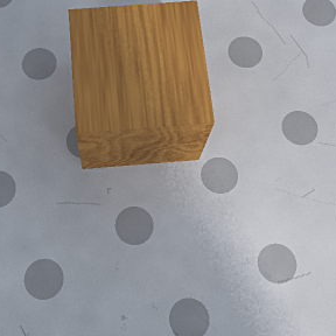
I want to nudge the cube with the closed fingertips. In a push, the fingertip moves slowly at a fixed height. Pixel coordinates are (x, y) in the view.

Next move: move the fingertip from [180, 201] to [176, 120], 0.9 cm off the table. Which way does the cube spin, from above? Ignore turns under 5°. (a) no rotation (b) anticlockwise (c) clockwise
b
